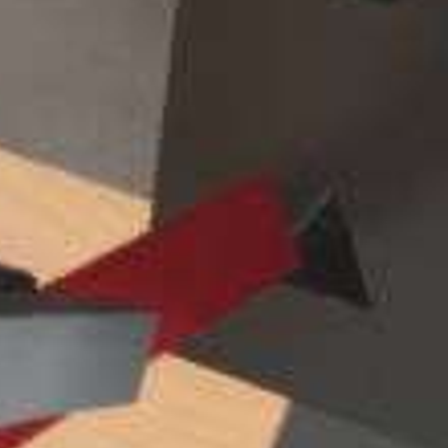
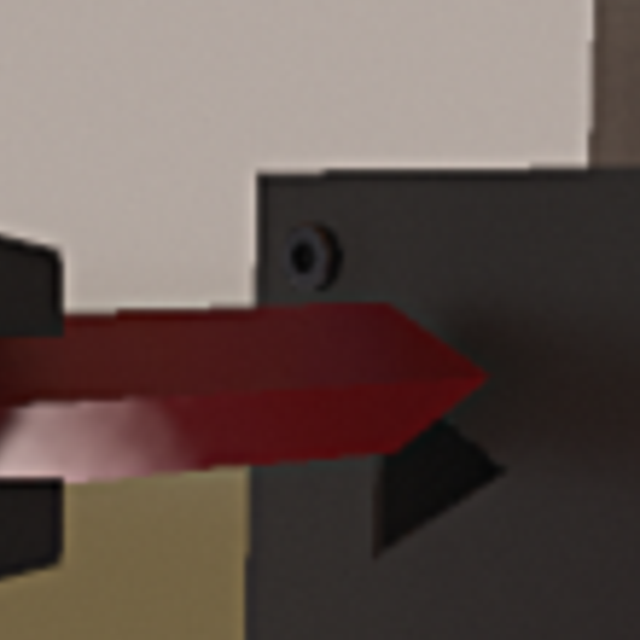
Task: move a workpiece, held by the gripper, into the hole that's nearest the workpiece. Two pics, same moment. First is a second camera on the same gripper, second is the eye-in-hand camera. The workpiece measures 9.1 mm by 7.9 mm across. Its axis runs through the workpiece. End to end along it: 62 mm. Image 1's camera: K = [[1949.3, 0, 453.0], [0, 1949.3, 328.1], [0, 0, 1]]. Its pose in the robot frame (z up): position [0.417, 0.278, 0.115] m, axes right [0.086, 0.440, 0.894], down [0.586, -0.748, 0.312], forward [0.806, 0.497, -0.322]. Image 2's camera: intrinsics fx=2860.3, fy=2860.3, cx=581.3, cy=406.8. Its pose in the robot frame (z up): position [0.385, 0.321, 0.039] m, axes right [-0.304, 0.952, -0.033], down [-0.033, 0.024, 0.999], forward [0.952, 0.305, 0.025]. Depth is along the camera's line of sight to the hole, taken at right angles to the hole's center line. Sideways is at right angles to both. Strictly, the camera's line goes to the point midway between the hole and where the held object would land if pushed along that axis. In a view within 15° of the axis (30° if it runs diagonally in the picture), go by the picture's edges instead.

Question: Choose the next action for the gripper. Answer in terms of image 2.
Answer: Swing the workpiece's tail end 3° up in the image, pivoting on its leading end. Roll it 2° clockwise, as seen from its tail end. Move the workpiece 5 mm down in the image and 2 mm away from the camera. Then slide it straight in.
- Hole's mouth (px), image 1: x=320, y=259
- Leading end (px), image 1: x=259, y=225
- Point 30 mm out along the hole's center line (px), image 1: x=135, y=361
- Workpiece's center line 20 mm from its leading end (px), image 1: x=145, y=290
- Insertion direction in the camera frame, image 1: [0.41, -0.29, 0.86]
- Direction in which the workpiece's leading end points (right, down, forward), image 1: [0.37, -0.31, 0.88]
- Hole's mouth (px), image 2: x=418, y=463
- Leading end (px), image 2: x=423, y=377
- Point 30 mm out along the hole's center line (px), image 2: x=39, y=472
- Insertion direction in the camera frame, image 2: [0.62, 0.00, 0.79]
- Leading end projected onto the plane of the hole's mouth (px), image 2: x=449, y=377
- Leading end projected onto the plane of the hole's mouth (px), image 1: x=272, y=218
